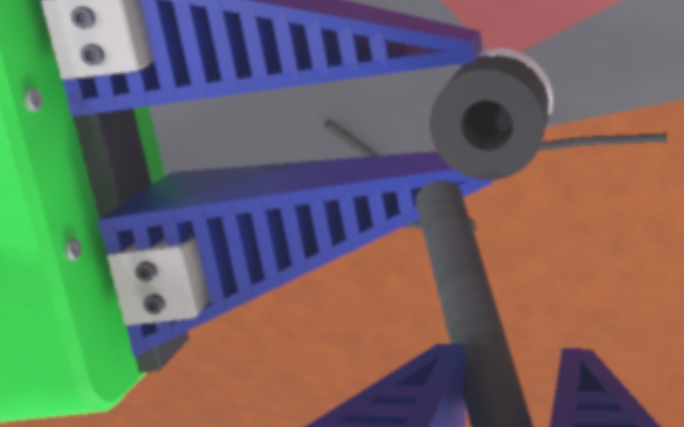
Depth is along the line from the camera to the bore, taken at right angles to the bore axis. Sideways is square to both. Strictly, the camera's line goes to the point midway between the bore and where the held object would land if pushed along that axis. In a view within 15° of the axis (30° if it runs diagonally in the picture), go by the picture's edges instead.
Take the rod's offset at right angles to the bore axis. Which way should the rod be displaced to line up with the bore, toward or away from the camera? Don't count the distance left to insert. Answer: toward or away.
toward
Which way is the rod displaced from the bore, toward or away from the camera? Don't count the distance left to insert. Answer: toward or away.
away
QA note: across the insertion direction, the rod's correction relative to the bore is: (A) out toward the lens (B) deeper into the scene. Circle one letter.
A
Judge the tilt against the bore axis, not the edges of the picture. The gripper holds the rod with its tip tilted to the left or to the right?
The tip is tilted to the left.
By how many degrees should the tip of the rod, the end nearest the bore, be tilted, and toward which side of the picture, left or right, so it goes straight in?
26° to the right
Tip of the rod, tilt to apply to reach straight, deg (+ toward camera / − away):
-10°
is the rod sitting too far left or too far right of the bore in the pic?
too far left
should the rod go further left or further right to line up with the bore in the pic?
further right
